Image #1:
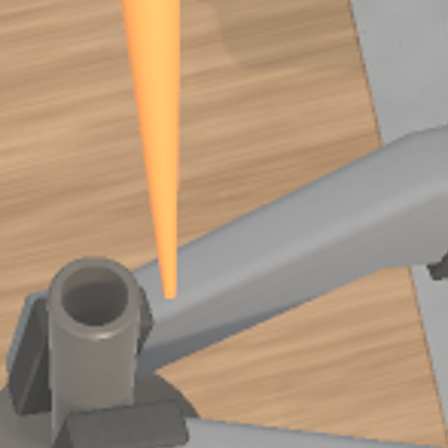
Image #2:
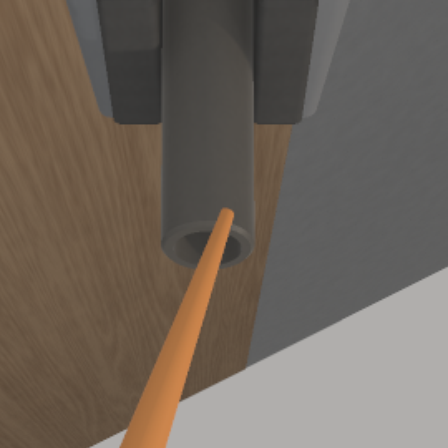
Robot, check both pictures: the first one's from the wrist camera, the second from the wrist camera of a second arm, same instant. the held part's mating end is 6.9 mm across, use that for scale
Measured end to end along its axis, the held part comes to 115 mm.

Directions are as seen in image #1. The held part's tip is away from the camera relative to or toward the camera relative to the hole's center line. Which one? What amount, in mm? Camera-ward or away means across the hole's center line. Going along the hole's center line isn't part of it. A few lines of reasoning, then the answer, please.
Image #1: tip at (169, 294), hole at (94, 295)
Image #2: tip at (227, 212), hole at (207, 249)
Let g be the gap along the axis, d the offset away from image #1's camera, and s the offset to the right in image #1
s ≈ 8.4 mm
In image #1 it looks 0.4 mm out along the axis: 0.48 g + 0.87 d - 0.05 s = 0.4
In image #2 it looks -3.5 mm out along the axis: 0.88 g - 0.15 d - 0.44 s = -3.5
Solving: g = 0.4 mm, d = 0.7 mm
=> Away, 0.7 mm
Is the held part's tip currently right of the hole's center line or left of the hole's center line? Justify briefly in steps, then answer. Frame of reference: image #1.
Tip at (169, 294), hole at (94, 295)
Gap along the axis ≈ 0.4 mm
Pushed straight in, it lands at (169, 295)
Its miss has a component of 74.8 px right
Scale that way ≈ 8.88 px/mm
Offset = 74.8 / 8.88 = 8.4 mm
=> Right
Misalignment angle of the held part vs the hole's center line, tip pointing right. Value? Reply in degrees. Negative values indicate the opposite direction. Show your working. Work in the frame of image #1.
Tip at (169, 294)
30 mm back along its center line: (154, 64)
If it were straight, that would be at (190, 136)
The difference has a component of 40.4 px left
At about 10.64 px/mm, that's 40.4 / 10.64 = 3.8 mm
Its rear end leans asin(3.8 / 30) = 7° that way, so its tip points right
=> 7
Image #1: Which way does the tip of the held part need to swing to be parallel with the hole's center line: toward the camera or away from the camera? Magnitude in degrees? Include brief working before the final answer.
If it were straight, the held part would be seen about 29° from end-on
It's seen about 47° from end-on
Its rear end leans 47 - 29 = 18° away from the camera, so its tip points toward the camera
=> Away, 18°
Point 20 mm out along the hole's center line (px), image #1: (97, 197)
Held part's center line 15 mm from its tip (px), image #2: (178, 348)
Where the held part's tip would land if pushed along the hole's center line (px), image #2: (227, 208)
